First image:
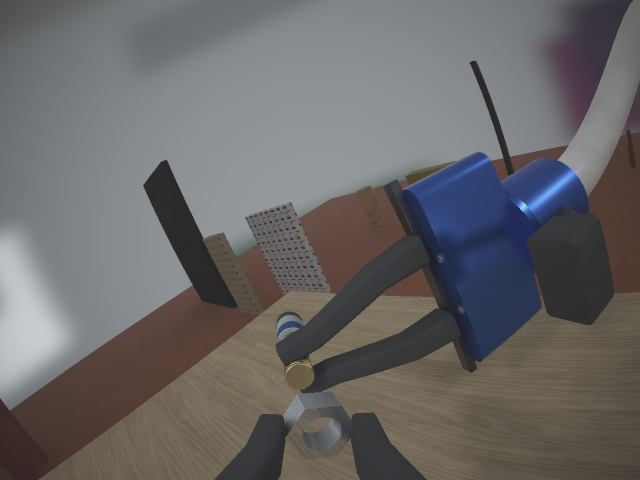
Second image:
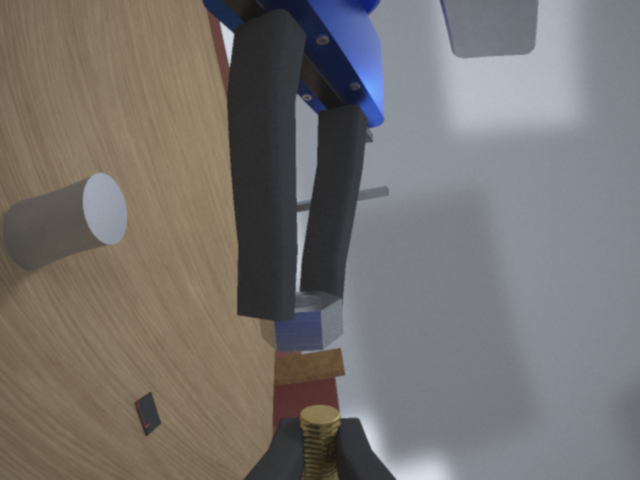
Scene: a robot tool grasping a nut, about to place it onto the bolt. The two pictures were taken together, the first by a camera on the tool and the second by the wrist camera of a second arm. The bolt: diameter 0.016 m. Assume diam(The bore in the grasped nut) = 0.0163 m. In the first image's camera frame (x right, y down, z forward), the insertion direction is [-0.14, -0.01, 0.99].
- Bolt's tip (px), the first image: [299, 377]
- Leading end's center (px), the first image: [313, 417]
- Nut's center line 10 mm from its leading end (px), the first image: [319, 429]
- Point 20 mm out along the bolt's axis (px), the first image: [303, 394]
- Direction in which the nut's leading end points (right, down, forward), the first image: [-0.28, 0.00, 0.96]
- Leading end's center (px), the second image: [302, 336]
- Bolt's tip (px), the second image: [320, 413]
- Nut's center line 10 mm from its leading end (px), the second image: [300, 310]
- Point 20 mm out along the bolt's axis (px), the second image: [320, 366]
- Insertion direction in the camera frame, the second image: [0.00, 1.00, -0.03]
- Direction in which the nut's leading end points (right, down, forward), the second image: [0.06, 0.99, 0.09]
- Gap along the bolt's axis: 31.6 mm
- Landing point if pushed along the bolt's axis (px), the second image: [303, 413]
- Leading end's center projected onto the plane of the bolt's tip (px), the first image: [305, 386]

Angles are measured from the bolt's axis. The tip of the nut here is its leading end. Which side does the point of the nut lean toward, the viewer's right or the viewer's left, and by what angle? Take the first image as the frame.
The viewer's left, 8°

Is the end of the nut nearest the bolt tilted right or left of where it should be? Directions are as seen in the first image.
left

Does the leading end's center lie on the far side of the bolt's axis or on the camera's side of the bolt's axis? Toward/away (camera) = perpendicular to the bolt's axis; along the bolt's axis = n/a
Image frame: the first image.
Far side

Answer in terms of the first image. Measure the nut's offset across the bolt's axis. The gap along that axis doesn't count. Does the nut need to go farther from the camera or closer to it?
Closer to the camera, by 6.1 mm.
